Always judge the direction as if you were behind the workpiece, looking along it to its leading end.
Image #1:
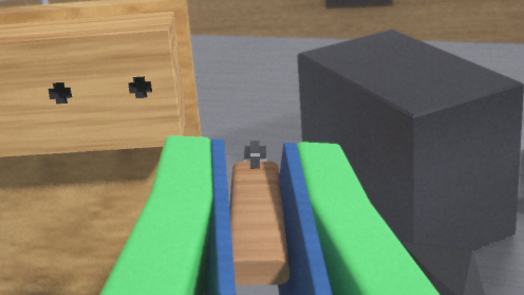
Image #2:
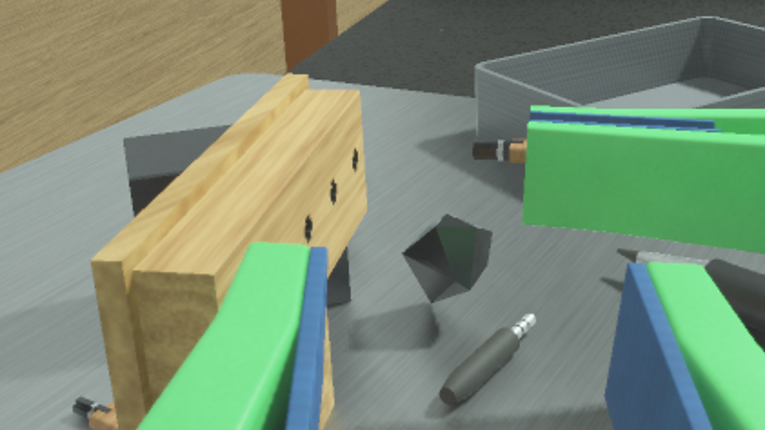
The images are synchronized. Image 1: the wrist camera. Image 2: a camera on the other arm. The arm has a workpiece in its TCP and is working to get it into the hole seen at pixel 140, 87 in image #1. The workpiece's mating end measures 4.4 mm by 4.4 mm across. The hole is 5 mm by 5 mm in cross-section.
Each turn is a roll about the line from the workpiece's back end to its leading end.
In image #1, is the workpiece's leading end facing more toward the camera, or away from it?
away

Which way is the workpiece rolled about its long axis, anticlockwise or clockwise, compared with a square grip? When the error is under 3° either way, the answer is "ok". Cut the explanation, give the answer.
anticlockwise
